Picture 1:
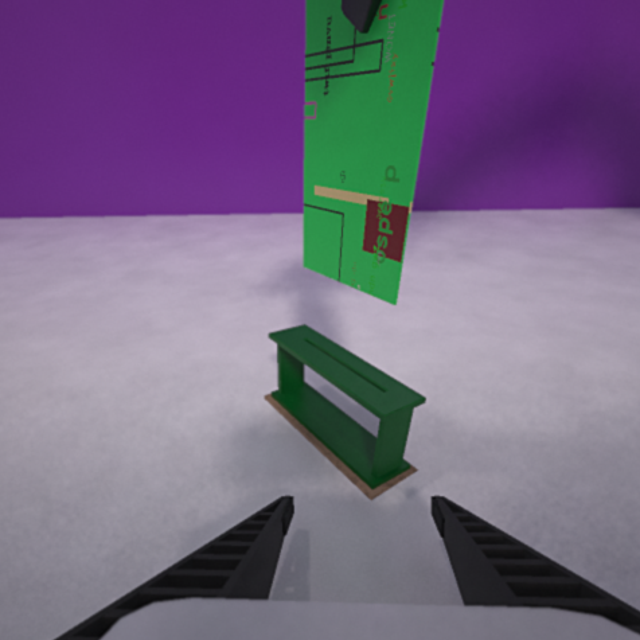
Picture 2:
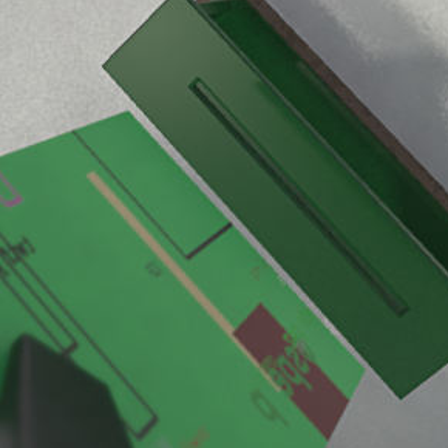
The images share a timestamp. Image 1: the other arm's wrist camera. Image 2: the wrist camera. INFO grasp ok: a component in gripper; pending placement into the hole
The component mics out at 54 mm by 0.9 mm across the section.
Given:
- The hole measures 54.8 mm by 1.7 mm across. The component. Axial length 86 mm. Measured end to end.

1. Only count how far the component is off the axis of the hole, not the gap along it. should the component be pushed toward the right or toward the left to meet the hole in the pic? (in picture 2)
toward the right
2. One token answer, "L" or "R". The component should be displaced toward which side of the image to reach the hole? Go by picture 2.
R
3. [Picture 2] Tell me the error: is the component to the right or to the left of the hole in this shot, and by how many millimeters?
To the left, 1.1 millimeters
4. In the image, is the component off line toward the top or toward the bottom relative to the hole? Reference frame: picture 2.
Toward the bottom
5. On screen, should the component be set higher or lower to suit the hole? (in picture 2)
higher
